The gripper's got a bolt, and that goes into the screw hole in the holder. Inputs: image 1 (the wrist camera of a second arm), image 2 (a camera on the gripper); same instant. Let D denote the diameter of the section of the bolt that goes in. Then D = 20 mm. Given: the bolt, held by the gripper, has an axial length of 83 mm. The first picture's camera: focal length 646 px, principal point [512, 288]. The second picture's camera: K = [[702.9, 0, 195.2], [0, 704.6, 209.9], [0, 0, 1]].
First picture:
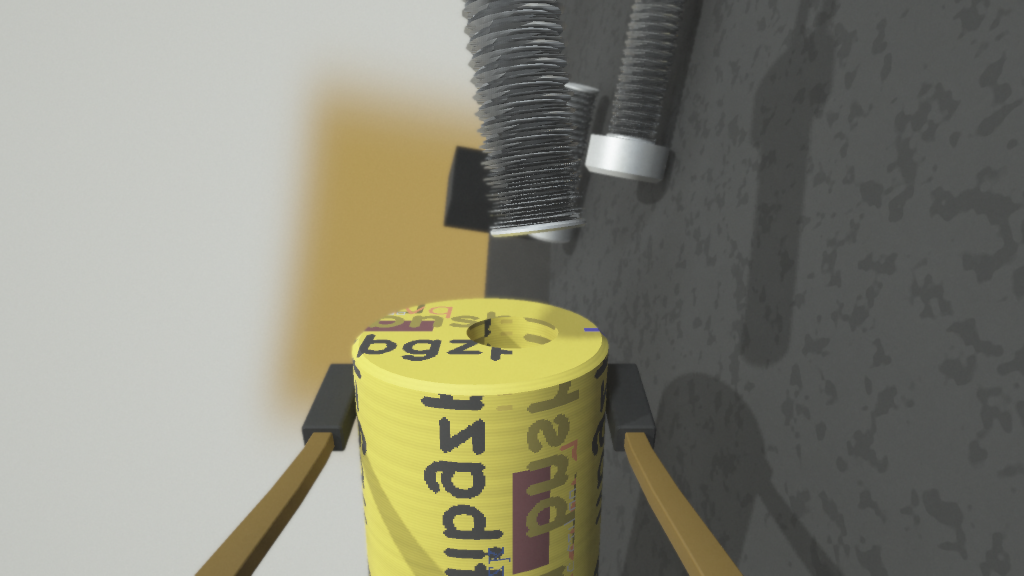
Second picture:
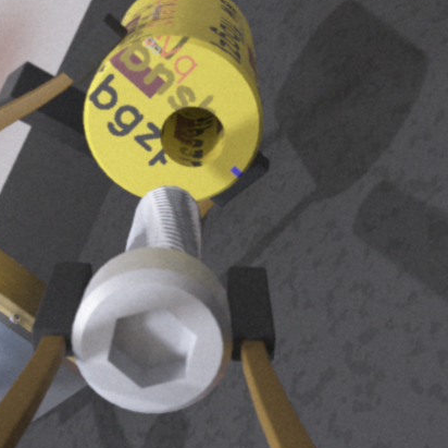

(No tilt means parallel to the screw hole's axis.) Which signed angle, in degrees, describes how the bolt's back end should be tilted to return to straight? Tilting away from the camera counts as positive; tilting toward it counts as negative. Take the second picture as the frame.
+12°
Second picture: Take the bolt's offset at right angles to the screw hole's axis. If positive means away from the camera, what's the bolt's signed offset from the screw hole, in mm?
+15 mm
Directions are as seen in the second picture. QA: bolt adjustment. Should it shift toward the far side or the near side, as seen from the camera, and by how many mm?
Near side, 15 mm
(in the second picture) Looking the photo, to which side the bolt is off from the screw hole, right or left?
Left
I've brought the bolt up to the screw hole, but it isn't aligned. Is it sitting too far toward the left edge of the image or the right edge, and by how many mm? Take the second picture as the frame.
The left edge, 5 mm
